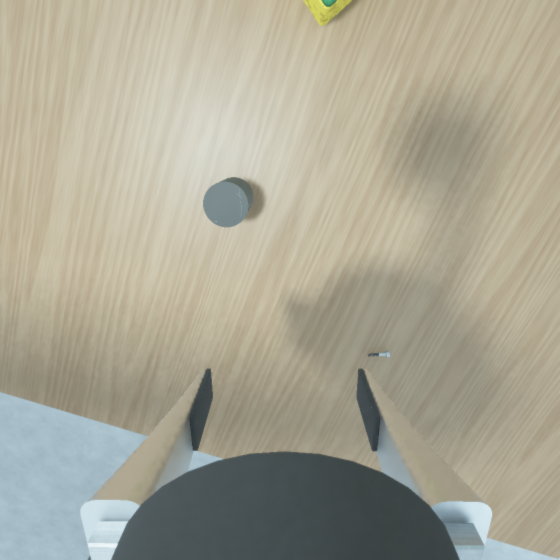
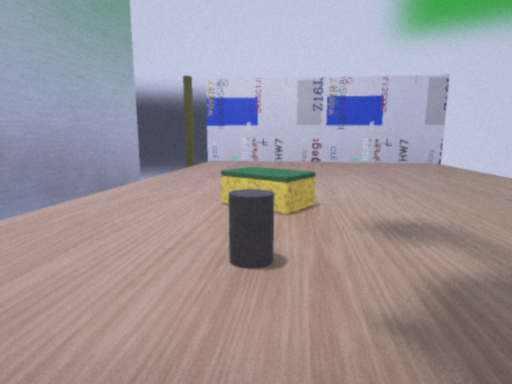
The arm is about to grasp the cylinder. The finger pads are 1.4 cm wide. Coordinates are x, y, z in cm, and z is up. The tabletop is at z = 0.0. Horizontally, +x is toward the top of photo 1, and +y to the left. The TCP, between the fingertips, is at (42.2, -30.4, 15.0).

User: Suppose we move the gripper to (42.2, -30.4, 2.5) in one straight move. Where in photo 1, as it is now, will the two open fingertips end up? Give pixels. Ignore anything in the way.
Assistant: (243, 282) and (325, 282)

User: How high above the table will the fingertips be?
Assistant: 2.5 cm

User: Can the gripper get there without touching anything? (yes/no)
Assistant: yes
